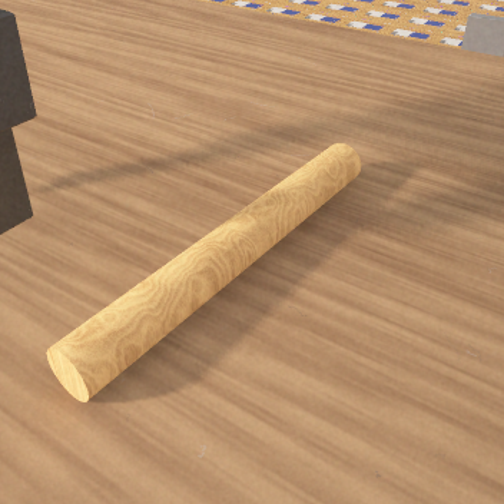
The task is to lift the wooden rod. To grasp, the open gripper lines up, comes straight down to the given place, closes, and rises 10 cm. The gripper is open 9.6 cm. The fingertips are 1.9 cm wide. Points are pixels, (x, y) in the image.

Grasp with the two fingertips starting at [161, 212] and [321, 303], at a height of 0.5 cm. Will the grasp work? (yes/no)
yes
